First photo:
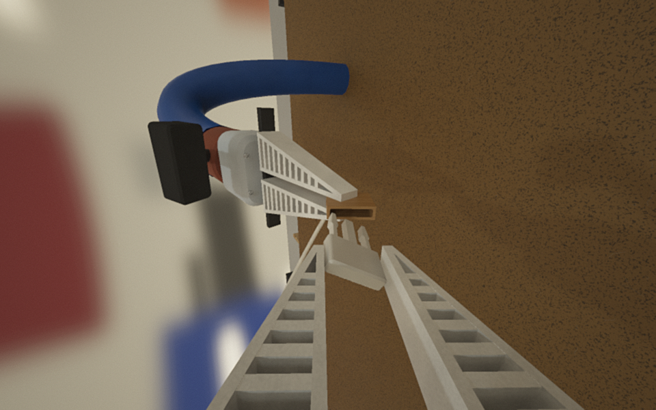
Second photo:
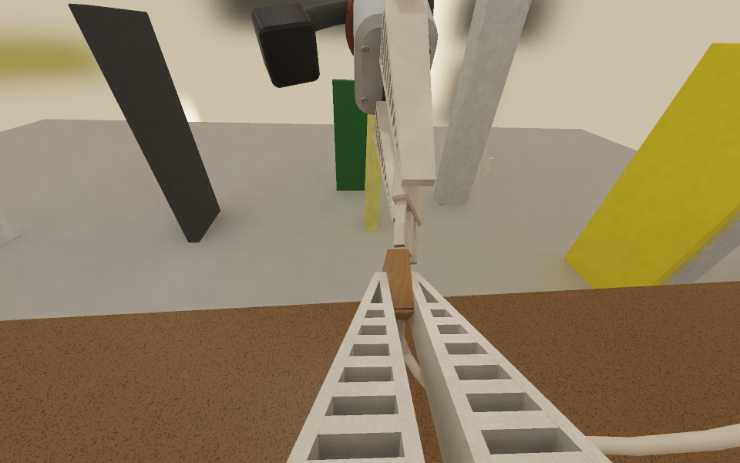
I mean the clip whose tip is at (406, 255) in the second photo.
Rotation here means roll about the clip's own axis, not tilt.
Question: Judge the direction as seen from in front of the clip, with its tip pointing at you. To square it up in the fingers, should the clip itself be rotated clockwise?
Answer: yes

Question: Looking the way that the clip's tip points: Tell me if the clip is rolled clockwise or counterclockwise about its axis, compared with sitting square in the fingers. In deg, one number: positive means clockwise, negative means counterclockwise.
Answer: 26

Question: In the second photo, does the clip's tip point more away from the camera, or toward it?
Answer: toward
